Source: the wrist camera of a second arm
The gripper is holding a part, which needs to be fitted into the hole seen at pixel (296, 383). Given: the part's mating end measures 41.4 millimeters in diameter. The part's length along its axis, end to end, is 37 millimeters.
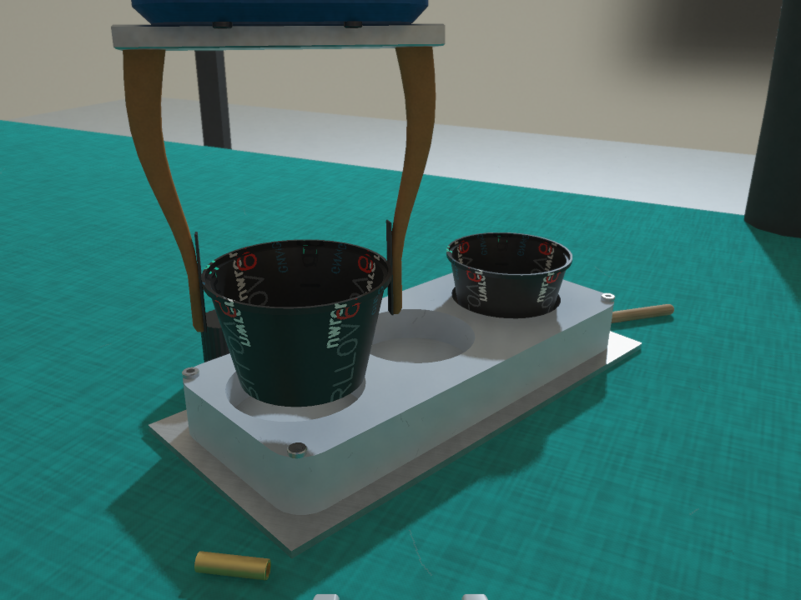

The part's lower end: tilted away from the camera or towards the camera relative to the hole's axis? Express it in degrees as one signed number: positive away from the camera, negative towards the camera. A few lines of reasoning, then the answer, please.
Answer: If it were straight, the part would be seen about 61° from end-on
It's seen about 61° from end-on
Its top leans 61 - 61 = 0°
Answer: 0
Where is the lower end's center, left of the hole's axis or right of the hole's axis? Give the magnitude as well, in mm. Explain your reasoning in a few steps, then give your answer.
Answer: Lower end at (303, 373), hole at (296, 383)
Gap along the axis ≈ 19.0 mm
Pushed straight in, it lands at (305, 422)
Its miss has a component of 7.0 px right
Scale that way ≈ 2.82 px/mm
Offset = 7.0 / 2.82 = 2.5 mm
Answer: 2.5 mm right
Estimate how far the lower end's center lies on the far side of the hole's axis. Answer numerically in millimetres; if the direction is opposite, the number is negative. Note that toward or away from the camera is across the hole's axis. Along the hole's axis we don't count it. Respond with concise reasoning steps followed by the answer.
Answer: Lower end at (303, 373), hole at (296, 383)
Gap along the axis ≈ 19.0 mm
Pushed straight in, it lands at (305, 422)
Its miss has a component of 39.3 px towards the camera
Scale that way ≈ 1.46 px/mm
Offset = 39.3 / 1.46 = 26.9 mm
Answer: -26.9
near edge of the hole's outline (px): (298, 421)
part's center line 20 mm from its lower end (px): (300, 319)
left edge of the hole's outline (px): (225, 388)
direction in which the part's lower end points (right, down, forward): [-0.01, 0.92, 0.40]
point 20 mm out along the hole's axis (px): (293, 335)
